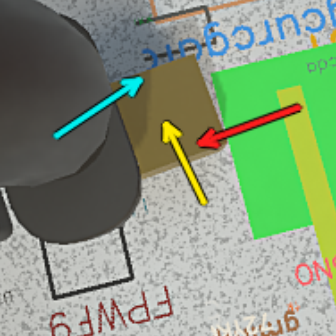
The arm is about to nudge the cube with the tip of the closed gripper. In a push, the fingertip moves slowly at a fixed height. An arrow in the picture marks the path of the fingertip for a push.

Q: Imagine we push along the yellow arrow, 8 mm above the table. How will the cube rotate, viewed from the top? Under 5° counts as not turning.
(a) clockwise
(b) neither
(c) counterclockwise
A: b
